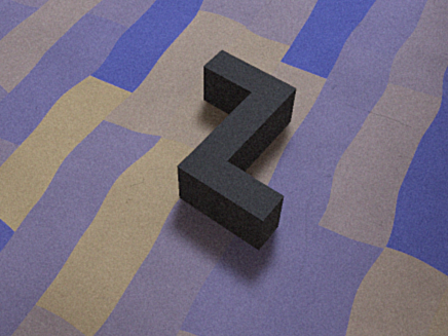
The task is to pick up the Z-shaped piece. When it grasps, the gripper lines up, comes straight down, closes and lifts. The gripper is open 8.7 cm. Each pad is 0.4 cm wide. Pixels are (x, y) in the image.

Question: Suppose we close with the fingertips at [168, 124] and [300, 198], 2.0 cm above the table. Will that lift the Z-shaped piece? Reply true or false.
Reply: true
